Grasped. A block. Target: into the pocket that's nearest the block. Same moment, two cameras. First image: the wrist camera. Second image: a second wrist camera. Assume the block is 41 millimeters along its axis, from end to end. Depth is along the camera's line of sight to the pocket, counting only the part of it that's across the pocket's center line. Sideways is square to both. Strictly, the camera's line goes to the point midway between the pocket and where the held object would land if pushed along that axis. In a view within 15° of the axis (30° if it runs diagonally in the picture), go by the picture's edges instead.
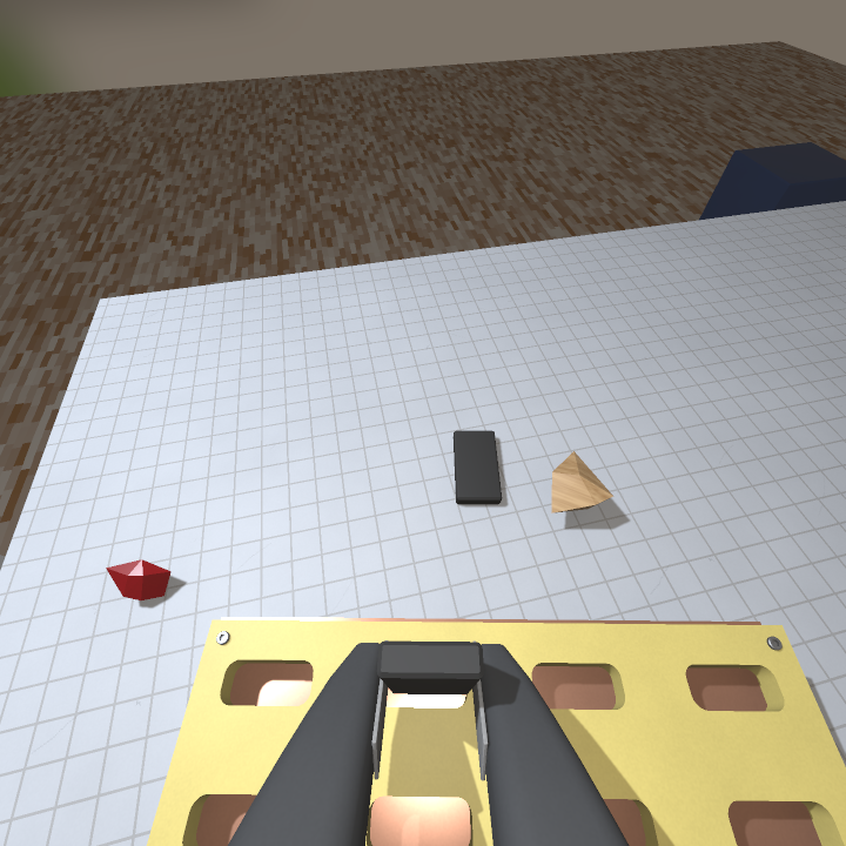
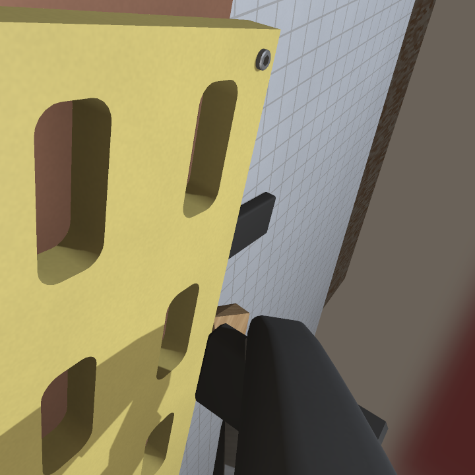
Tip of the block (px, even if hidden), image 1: (430, 680)
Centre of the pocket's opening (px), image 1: (422, 683)
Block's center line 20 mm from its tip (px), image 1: (430, 671)
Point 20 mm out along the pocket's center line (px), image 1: (421, 676)
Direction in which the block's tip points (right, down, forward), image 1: [0.00, 0.59, 0.81]
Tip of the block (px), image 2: (207, 360)
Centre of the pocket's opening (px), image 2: (177, 332)
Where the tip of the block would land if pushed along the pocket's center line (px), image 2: (176, 340)
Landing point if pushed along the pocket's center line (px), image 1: (430, 683)
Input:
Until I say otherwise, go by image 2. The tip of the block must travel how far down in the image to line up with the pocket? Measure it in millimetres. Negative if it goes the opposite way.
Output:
-1.6
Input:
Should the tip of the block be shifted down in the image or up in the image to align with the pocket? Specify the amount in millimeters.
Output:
1.6 mm up
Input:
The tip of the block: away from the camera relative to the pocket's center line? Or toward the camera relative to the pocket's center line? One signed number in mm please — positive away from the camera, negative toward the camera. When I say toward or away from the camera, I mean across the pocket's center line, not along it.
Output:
1.9
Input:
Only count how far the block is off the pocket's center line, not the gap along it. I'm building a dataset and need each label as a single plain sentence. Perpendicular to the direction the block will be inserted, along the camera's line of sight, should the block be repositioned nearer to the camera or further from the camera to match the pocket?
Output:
It should be repositioned nearer to the camera.
